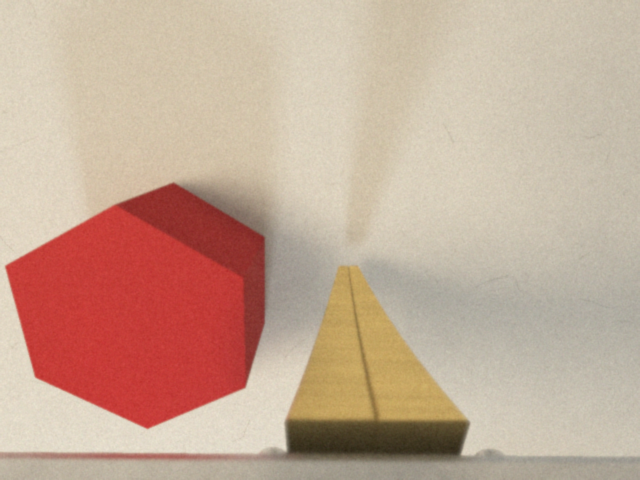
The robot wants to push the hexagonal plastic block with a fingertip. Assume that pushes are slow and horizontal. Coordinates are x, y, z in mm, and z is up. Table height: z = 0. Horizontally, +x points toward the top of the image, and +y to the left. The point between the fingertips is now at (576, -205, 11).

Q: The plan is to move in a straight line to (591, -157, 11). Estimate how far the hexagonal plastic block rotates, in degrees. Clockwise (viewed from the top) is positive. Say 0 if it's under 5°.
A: -13

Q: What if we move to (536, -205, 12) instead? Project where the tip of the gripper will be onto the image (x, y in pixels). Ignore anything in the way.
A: (345, 371)

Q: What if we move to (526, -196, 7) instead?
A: (321, 381)
